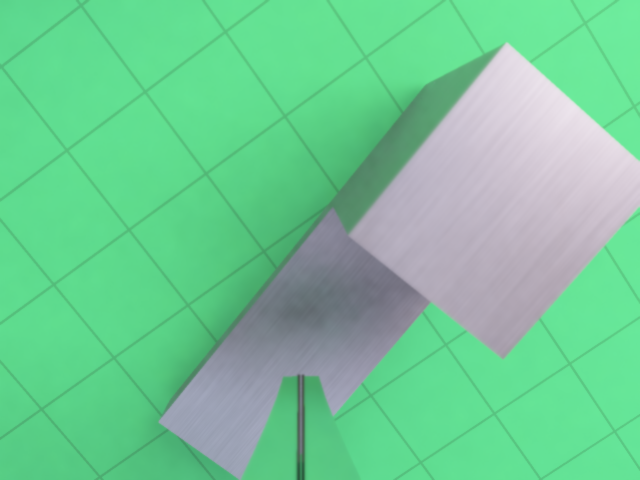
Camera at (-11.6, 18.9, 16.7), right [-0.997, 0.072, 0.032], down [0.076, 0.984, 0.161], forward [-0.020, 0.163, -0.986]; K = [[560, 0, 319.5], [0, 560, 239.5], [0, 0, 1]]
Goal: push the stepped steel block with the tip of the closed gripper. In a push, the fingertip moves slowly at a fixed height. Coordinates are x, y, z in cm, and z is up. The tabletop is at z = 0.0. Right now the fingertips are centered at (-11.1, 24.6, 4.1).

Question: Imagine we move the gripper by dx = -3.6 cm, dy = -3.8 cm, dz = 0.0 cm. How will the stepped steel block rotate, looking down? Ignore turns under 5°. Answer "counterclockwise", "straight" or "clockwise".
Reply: straight

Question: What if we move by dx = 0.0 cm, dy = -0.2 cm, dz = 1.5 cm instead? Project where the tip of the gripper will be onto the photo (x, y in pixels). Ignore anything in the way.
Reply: (300, 415)

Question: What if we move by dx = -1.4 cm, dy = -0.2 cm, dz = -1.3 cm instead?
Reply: (354, 360)
